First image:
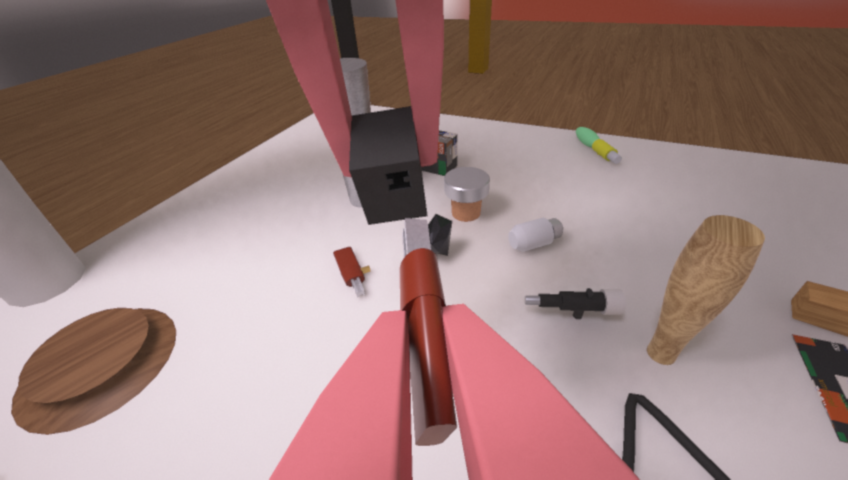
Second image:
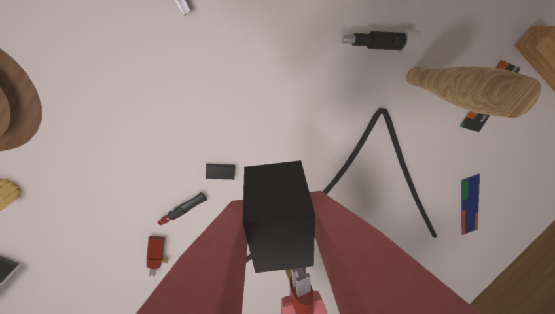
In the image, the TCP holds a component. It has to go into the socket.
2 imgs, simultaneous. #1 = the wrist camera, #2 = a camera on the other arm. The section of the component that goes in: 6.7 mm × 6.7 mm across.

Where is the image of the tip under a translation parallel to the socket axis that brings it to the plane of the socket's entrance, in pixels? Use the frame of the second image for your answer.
[299, 248]
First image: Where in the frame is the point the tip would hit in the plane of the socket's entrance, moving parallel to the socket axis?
[409, 181]
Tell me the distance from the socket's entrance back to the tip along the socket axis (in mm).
20.2 mm
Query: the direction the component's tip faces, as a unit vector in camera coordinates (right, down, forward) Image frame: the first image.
[-0.08, -0.77, 0.63]
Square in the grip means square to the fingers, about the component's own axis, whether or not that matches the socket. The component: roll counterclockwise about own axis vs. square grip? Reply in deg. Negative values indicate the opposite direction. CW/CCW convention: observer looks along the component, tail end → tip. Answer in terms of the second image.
-13
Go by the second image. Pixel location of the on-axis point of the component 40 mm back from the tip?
[302, 308]
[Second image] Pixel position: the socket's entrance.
[291, 250]
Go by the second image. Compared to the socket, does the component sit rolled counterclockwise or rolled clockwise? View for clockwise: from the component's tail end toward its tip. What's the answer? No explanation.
clockwise
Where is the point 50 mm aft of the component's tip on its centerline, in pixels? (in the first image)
[430, 394]
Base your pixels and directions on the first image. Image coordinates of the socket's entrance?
[398, 181]
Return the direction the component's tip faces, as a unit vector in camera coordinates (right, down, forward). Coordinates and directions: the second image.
[-0.08, -0.79, -0.61]
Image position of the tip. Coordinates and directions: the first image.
[414, 226]
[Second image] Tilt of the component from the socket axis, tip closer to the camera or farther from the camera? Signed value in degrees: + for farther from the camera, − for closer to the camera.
0
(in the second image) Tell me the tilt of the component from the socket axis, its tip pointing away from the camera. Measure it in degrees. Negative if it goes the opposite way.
0
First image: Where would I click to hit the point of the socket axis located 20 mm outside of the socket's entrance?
[401, 225]
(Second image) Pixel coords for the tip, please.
[300, 272]
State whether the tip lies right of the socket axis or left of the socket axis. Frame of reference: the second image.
right
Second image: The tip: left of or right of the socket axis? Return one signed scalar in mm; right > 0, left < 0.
+3.6
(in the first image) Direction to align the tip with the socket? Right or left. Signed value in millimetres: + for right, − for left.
-3.8
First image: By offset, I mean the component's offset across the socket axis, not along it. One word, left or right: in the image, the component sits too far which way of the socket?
right
